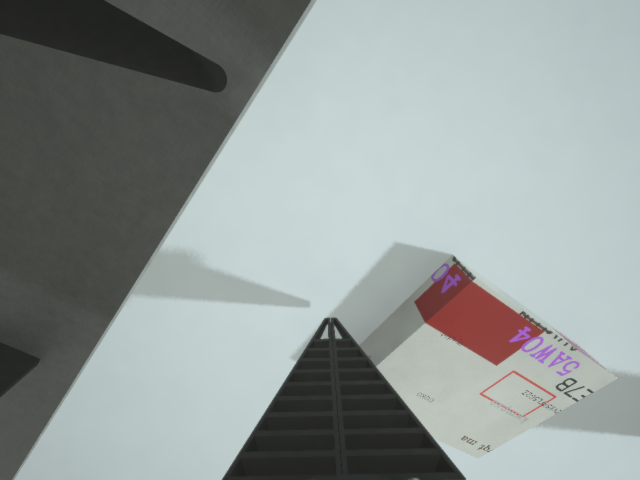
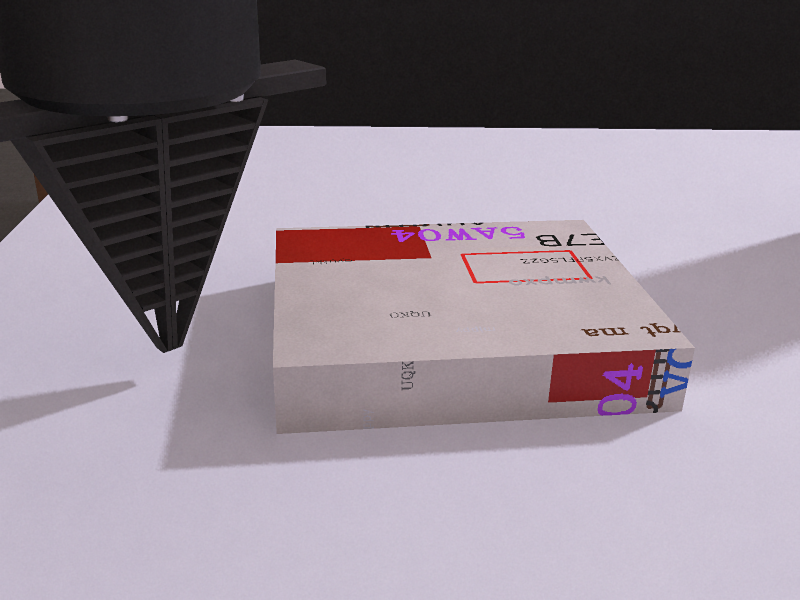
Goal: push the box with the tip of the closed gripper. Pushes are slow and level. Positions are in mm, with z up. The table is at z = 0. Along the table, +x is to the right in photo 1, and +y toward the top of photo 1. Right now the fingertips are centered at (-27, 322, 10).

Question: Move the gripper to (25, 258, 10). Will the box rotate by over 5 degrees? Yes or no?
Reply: Yes
